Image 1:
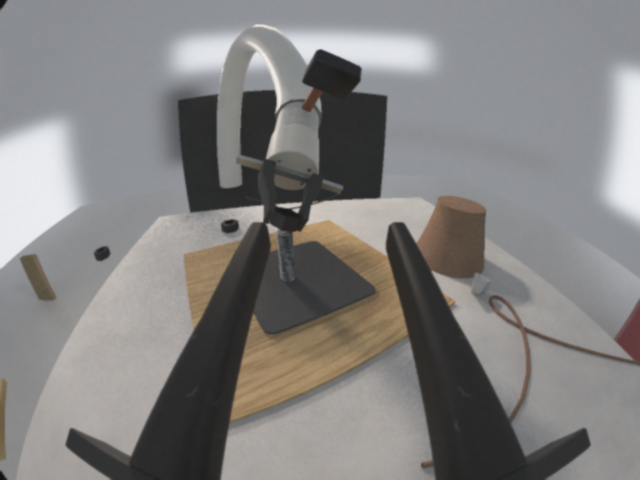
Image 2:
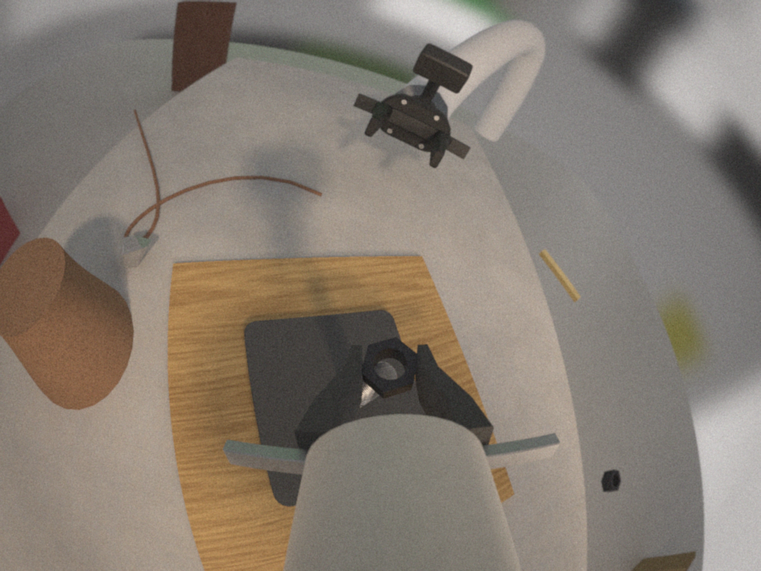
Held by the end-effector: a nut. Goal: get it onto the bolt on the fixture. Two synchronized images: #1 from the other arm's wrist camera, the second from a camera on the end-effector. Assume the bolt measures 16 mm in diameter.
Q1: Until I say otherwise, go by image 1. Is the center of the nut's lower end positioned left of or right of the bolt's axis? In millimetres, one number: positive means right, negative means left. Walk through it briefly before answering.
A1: Leading end at (283, 225), bolt at (284, 231)
Gap along the axis ≈ 5.8 mm
Pushed straight on, it lands at (283, 231)
Its miss has a component of 0.9 px left
Scale that way ≈ 1.04 px/mm
Offset = 0.9 / 1.04 = 0.9 mm
Answer: -0.9

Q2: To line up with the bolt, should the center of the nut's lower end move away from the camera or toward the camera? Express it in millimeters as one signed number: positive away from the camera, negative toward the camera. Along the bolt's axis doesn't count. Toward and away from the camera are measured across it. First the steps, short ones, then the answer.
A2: Image 1: leading end at (283, 225), bolt at (284, 231)
Image 2: leading end at (389, 372), bolt at (383, 374)
Let g be the gap along the axis, d the offset away from image 1's camera, and s the offset to the right in image 1
s ≈ -0.9 mm
In image 1 it looks 5.5 mm out along the axis: 0.91 g + 0.42 d = 5.5
In image 2 it looks 2.9 mm out along the axis: 0.47 g - 0.65 d - 0.61 s = 2.9
Solving: g = 5.8 mm, d = 0.6 mm
Answer: -0.6

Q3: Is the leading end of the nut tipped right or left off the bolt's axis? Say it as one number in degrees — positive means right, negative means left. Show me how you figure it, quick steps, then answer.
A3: Leading end at (283, 225)
10 mm back along its center line: (286, 215)
If it were straight, that would be at (282, 215)
The difference has a component of 3.7 px right
At about 1.06 px/mm, that's 3.7 / 1.06 = 3.5 mm
Its tail end leans asin(3.5 / 10) = 20° that way, so its leading end points left
Answer: -20
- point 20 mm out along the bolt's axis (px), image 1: (283, 211)
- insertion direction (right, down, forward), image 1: [-0.02, 0.89, 0.45]
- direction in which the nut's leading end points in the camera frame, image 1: [-0.35, 0.87, 0.34]
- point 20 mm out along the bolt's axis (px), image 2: (398, 362)
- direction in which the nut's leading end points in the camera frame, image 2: [0.00, 0.58, 0.82]
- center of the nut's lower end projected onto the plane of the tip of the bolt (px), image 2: (385, 375)
